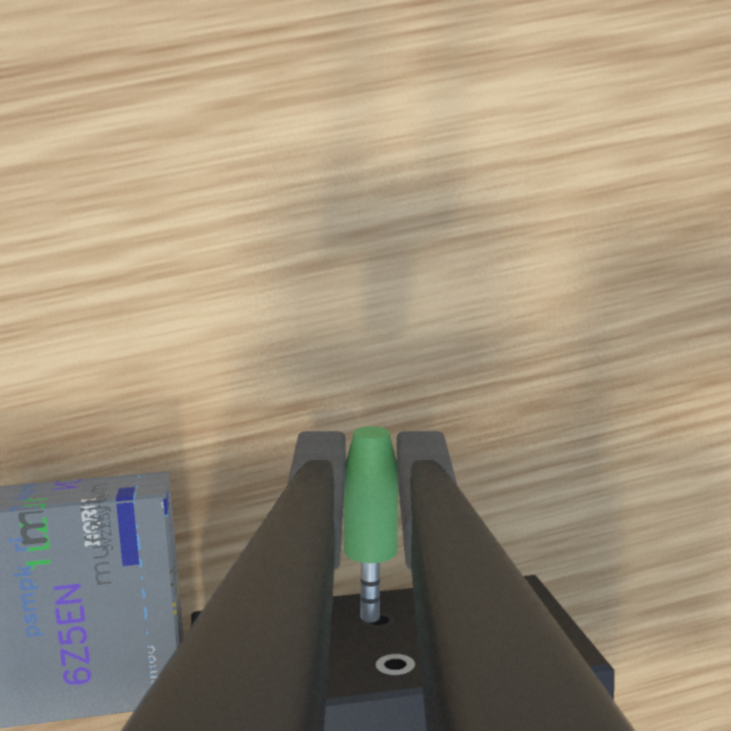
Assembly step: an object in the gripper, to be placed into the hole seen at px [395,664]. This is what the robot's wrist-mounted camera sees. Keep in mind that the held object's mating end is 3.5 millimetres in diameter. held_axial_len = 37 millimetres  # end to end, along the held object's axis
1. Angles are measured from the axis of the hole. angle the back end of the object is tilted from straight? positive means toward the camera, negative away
+4°

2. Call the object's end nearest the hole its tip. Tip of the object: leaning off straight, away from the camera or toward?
Away

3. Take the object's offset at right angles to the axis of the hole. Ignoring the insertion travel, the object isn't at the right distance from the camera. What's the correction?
Bring it closer to the camera.

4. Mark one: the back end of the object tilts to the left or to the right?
right

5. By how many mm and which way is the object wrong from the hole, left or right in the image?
4.3 mm left
